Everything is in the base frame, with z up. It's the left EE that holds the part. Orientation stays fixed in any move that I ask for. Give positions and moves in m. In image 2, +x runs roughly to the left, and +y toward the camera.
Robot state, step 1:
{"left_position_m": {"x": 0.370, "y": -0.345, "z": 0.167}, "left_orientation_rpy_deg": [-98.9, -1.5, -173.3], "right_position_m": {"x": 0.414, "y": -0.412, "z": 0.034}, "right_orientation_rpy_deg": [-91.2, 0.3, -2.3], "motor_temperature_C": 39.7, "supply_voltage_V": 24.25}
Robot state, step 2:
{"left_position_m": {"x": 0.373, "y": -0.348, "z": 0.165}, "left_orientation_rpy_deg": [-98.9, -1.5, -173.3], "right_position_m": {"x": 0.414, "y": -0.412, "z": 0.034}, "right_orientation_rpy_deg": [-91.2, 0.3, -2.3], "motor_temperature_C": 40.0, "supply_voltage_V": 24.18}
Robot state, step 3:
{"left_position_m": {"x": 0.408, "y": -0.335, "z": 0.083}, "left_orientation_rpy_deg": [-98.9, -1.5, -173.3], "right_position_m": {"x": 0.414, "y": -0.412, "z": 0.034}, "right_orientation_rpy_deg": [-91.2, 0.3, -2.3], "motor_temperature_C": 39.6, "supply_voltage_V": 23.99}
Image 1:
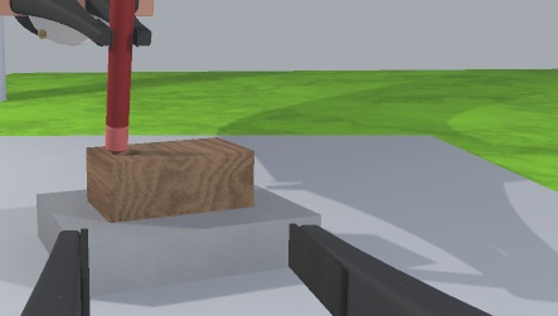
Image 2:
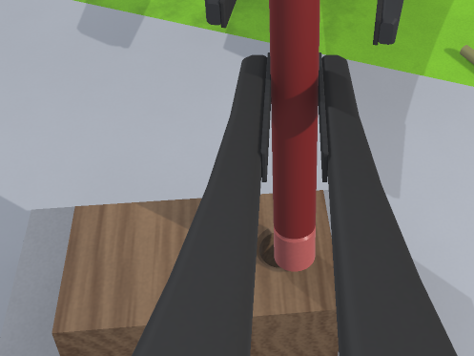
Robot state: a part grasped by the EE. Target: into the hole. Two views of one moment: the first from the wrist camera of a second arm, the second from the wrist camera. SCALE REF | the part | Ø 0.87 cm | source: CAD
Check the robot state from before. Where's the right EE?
{"x": 0.414, "y": -0.412, "z": 0.034}
